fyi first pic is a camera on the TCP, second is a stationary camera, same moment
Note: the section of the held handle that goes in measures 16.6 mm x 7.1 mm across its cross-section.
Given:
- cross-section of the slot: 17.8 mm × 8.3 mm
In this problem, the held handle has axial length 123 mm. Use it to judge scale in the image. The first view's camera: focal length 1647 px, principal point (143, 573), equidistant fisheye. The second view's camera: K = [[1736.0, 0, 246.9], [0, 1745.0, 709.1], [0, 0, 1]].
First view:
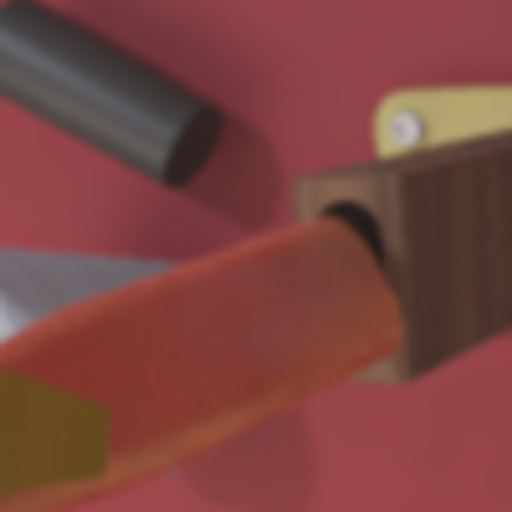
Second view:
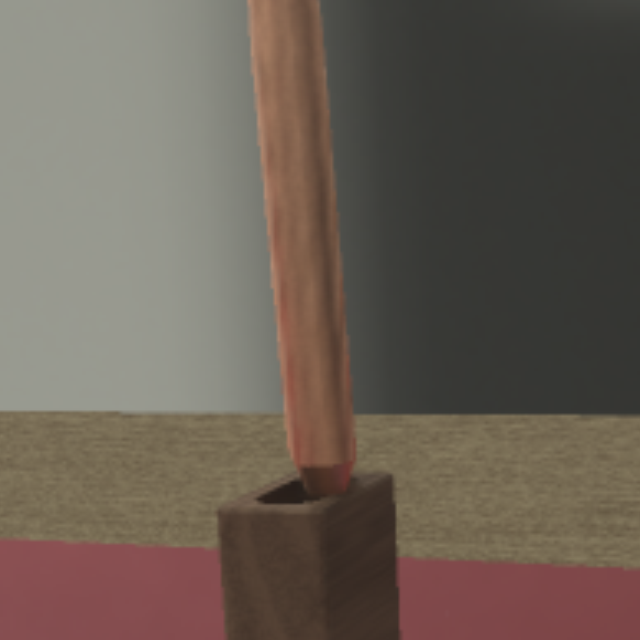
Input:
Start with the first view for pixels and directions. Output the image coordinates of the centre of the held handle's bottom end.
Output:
(367, 281)
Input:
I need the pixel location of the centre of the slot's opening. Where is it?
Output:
(351, 280)
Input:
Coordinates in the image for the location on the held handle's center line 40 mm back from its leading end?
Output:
(160, 370)
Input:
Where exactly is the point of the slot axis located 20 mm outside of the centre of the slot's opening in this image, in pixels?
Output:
(261, 314)
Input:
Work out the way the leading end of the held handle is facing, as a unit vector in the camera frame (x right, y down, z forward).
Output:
[0.57, -0.34, 0.75]
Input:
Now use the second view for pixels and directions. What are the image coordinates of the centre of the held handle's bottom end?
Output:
(324, 487)
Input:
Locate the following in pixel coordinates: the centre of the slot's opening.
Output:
(307, 489)
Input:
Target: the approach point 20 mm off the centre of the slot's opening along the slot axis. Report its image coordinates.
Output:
(298, 312)
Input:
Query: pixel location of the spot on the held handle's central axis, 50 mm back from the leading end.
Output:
(284, 21)
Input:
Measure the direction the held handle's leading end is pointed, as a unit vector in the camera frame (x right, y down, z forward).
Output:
[0.10, 0.94, 0.31]
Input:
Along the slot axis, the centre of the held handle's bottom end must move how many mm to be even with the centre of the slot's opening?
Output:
0.3 mm
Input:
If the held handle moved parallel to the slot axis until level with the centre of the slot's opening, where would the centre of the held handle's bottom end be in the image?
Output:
(324, 489)
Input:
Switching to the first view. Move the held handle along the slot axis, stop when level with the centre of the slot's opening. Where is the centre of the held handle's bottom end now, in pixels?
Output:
(368, 281)
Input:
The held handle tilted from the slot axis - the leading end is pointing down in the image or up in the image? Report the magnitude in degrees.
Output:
up, 1.0°
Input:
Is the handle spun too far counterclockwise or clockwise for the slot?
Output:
Counterclockwise
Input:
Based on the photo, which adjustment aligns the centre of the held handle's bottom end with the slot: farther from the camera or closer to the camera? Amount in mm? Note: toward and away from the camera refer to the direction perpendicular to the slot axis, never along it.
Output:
farther, 2.0 mm
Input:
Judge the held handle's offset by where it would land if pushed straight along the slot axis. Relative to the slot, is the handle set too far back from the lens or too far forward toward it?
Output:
Too far forward toward the lens, 2.0 mm.
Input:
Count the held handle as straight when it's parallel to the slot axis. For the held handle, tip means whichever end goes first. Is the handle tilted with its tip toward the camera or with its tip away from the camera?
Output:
It's tilted 2.0° with its tip toward the camera.
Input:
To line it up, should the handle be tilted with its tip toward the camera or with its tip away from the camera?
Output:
Tilt it 2.0° with its tip away from the camera.
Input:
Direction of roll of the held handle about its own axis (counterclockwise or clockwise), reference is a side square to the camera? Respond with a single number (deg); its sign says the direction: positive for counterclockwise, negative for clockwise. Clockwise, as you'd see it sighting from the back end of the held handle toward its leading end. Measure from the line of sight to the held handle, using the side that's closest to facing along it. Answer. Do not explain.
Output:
6.0
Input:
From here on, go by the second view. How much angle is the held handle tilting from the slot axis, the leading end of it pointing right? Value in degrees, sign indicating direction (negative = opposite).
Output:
2.0
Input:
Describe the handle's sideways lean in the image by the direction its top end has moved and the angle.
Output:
Left, 2.0°
